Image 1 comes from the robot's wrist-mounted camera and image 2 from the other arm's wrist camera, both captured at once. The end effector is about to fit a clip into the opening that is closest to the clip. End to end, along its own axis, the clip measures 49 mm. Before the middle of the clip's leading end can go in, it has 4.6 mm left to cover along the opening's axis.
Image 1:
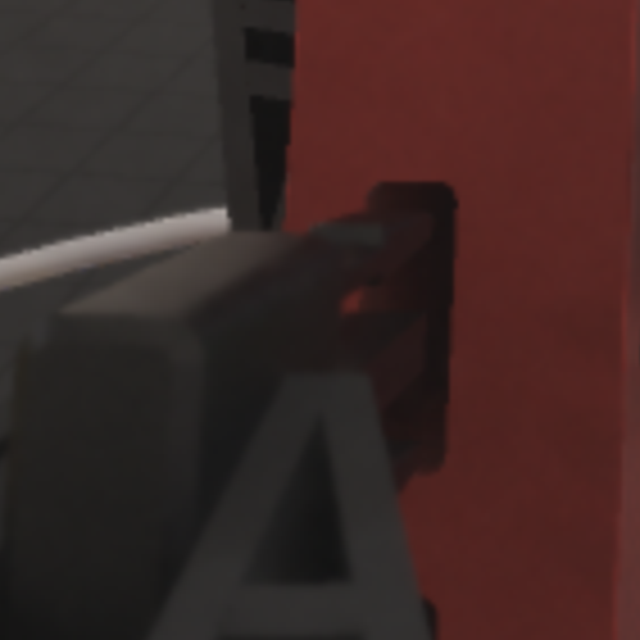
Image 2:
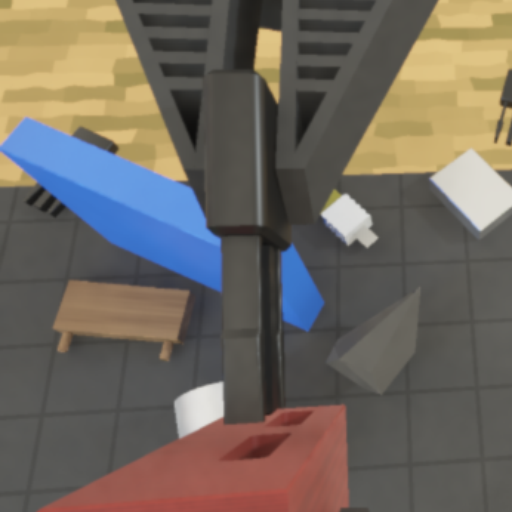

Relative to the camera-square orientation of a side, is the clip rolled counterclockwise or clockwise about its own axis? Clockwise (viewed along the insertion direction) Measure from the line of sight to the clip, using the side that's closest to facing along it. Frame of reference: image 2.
Clockwise
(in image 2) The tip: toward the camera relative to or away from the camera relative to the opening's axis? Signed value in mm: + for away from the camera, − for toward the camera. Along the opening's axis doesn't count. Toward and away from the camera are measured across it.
-0.2
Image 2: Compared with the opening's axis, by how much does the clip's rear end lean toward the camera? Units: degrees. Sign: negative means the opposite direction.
0
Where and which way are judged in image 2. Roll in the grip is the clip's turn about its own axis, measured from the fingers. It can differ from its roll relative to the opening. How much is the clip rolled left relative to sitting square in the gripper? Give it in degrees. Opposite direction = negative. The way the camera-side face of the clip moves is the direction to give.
+2
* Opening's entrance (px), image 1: (404,327)
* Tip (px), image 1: (388,338)
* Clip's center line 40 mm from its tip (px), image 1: (166,528)
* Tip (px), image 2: (257,415)
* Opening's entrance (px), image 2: (258,445)
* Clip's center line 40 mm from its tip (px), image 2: (251,154)
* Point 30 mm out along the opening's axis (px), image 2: (254,247)
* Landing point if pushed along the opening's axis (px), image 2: (258,445)
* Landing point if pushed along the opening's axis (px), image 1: (405,323)
